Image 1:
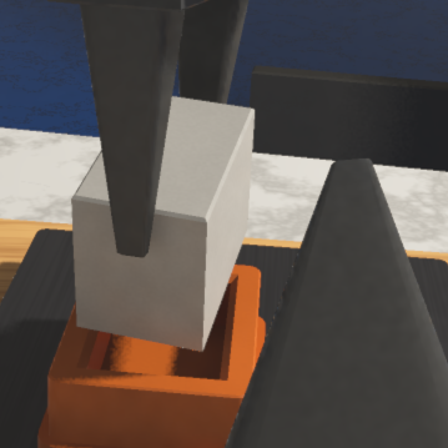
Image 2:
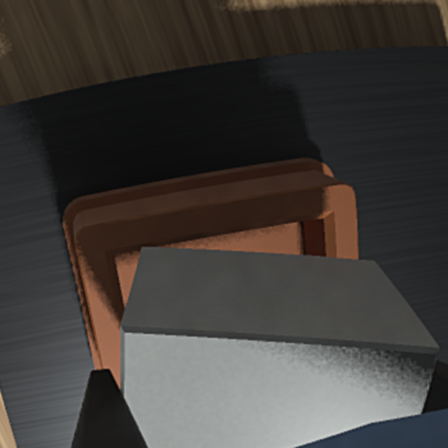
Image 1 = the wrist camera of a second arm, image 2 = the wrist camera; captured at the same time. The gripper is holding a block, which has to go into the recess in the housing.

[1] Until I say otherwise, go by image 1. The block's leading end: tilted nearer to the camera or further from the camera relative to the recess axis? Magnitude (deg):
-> Further, 12 deg
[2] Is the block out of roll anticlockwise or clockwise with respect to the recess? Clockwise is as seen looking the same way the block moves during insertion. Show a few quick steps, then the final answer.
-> Across its leading end, its midline runs from (112, 266) to (223, 287)
Matched to the recess, that would run from (109, 272) to (225, 281)
So it's rolled about 9° clockwise
Final answer: Clockwise
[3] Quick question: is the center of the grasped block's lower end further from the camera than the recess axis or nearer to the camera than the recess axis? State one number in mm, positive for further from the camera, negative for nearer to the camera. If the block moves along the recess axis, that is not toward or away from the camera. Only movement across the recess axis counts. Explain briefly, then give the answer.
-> Image 1: leading end at (167, 277), recess at (164, 317)
Image 2: leading end at (255, 321), recess at (233, 303)
Let g be the gap along the axis, d the offset away from image 1's camera, and s the offset to the right in image 1
s ≈ 0.3 mm
In image 1 it looks 8.4 mm out along the axis: 0.87 g + 0.5 d = 8.4
In image 2 it looks 1.5 mm across the axis (right is positive): 0.93 d - 0.38 s = 1.5
Solving: g = 8.7 mm, d = 1.7 mm
Final answer: 1.7
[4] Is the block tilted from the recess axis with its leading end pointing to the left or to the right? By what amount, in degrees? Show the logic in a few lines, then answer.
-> Leading end at (167, 277)
30 mm back along its center line: (168, 160)
If it were straight, that would be at (172, 145)
The difference has a component of 3.1 px to the left
At about 4.98 px/mm, that's 3.1 / 4.98 = 0.6 mm
Its tail end leans asin(0.6 / 30) = 1° that way, so its leading end points to the right
Final answer: Right, 1 deg
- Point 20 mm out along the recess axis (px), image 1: (167, 232)
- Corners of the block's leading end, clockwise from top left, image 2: (145, 249), (369, 262), (347, 387), (144, 373)
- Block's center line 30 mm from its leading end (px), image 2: (271, 417)
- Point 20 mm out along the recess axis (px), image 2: (264, 350)
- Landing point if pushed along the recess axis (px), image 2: (241, 302)
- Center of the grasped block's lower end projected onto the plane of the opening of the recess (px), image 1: (165, 312)
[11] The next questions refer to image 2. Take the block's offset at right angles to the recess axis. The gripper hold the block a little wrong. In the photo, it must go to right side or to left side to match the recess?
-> Left side
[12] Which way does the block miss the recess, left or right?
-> right
